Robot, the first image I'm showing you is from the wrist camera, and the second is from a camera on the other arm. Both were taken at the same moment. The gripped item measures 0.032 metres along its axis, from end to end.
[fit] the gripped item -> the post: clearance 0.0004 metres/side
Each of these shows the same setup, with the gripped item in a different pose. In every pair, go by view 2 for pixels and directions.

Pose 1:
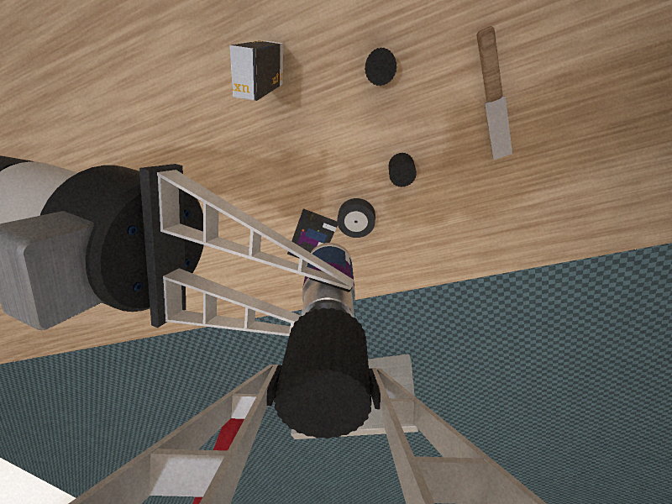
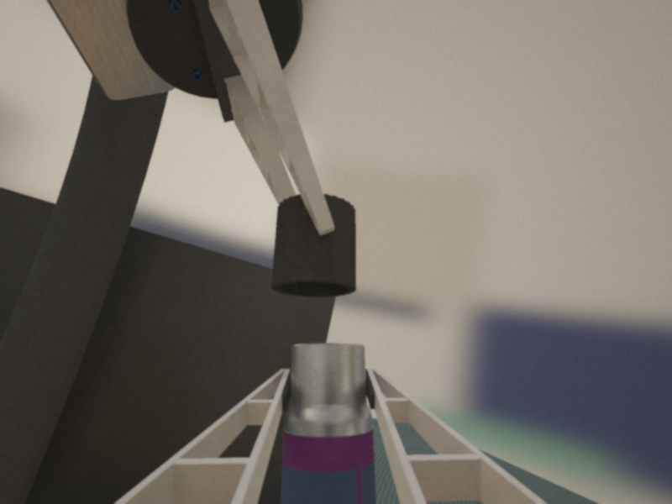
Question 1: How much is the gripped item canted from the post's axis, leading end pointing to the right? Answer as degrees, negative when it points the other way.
-1

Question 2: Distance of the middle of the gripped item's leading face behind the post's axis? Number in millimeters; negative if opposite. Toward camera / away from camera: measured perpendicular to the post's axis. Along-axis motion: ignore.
0

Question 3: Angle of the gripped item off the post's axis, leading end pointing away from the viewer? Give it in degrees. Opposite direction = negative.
2
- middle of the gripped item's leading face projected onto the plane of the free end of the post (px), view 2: (313, 345)
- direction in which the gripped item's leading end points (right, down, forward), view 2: [-0.01, 0.95, -0.31]

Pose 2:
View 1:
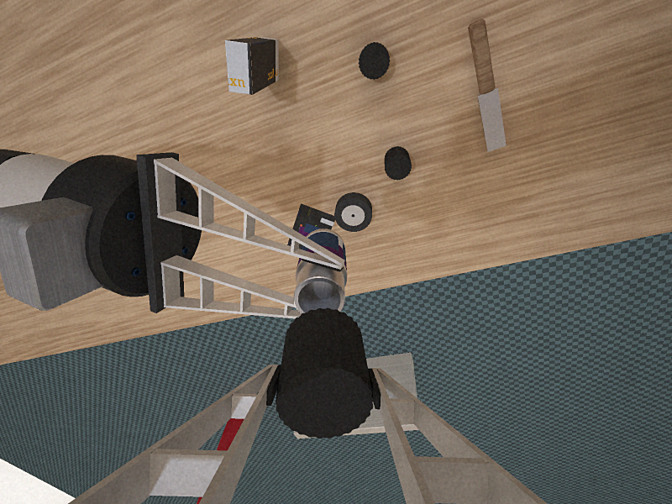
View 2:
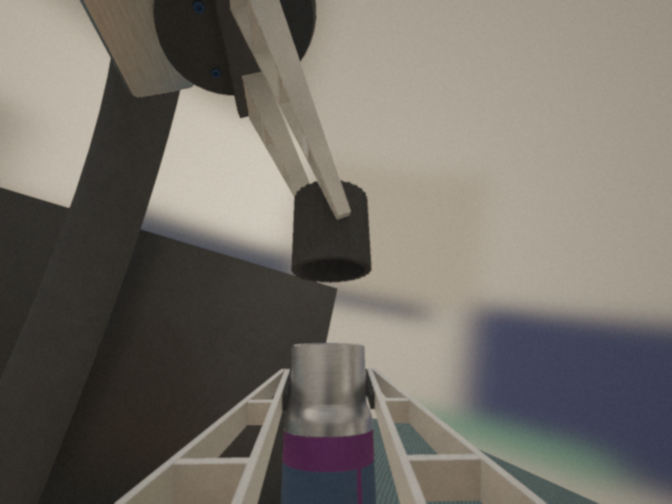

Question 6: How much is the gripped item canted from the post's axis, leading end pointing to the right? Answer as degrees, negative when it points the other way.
0

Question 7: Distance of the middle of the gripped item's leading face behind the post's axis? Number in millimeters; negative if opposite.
3

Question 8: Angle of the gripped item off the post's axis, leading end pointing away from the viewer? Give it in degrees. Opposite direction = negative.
-3
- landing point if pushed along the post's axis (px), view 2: (331, 345)
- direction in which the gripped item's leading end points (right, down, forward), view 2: [0.02, 0.93, -0.38]
